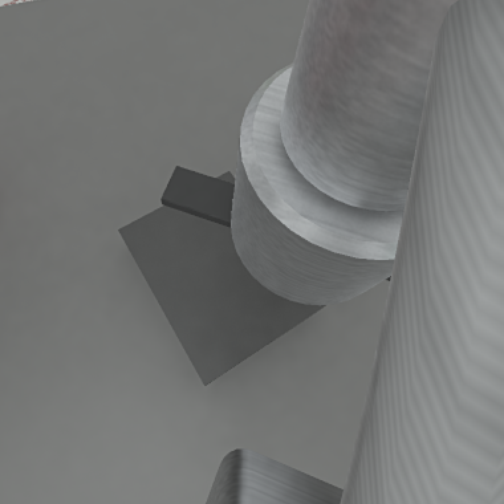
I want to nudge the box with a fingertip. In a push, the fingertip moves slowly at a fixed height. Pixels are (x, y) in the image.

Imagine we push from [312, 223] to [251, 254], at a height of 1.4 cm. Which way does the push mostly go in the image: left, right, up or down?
left

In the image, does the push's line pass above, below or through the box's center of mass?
Through it

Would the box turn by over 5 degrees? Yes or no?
No
